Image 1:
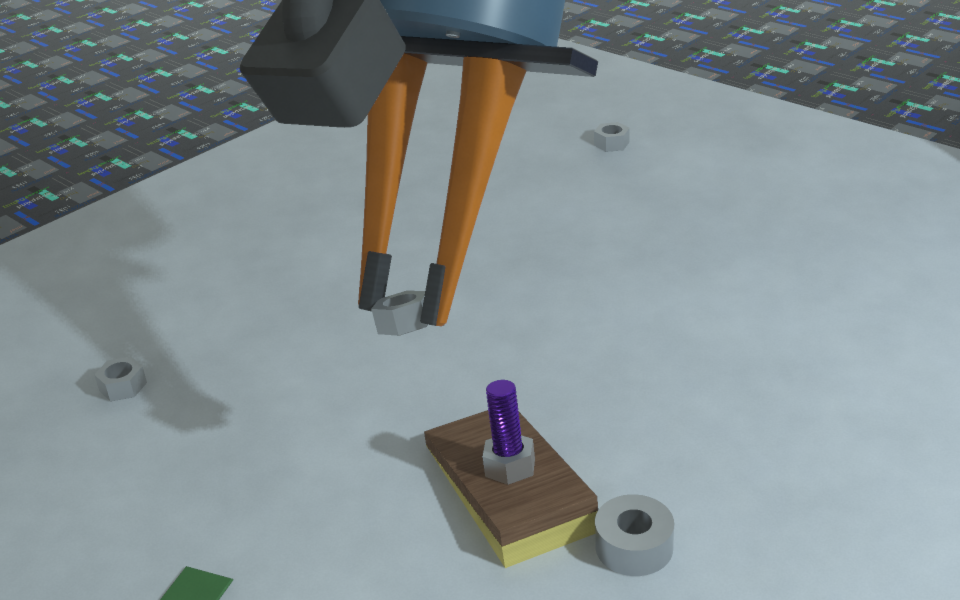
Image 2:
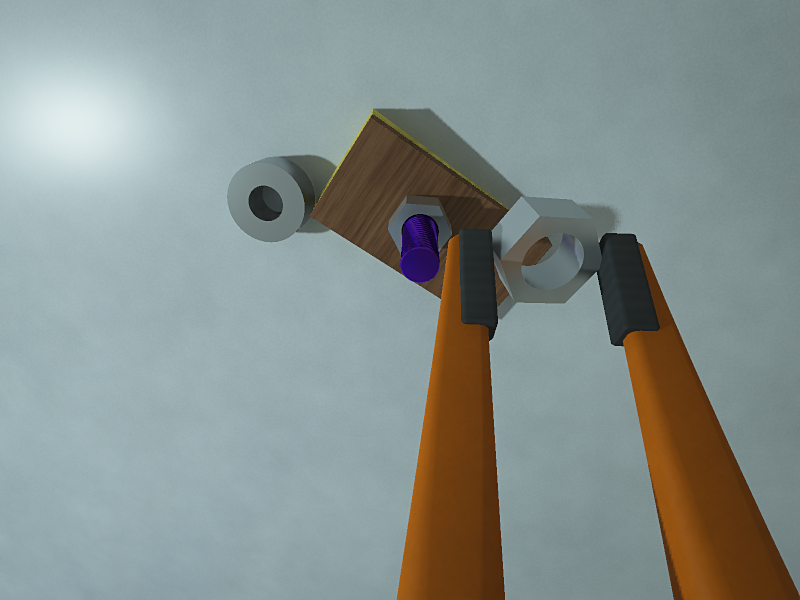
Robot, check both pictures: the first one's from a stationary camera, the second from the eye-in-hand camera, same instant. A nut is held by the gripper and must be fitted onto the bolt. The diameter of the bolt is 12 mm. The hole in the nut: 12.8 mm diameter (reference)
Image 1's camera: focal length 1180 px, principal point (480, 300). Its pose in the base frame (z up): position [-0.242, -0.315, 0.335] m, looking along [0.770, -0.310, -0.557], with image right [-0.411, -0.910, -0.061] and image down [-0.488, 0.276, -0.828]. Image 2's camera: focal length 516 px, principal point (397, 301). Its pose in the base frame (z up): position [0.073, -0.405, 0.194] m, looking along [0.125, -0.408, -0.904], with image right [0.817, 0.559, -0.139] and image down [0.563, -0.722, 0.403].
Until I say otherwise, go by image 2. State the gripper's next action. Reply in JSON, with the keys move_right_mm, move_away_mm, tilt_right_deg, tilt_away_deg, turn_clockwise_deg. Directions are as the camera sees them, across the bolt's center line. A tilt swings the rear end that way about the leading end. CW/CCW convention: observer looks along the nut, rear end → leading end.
{"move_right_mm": -28.7, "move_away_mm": 14.9, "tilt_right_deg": -9, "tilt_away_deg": -8, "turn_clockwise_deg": 0}

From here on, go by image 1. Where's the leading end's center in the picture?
(406, 325)

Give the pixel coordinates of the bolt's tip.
(500, 387)

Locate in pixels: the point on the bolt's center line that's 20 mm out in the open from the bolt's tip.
(495, 342)

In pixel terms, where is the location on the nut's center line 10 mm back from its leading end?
(399, 300)

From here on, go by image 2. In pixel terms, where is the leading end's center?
(534, 239)

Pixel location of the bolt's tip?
(419, 265)

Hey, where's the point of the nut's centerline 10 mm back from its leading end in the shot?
(552, 262)

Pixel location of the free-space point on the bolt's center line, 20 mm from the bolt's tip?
(419, 297)

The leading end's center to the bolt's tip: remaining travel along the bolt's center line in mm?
33.9 mm

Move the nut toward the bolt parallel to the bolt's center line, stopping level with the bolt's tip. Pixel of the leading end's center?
(509, 194)

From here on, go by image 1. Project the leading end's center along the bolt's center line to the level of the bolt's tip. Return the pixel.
(418, 402)

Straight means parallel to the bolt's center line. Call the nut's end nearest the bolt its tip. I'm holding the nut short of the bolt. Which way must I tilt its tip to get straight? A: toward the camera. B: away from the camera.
B

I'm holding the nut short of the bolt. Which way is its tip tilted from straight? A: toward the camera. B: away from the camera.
A
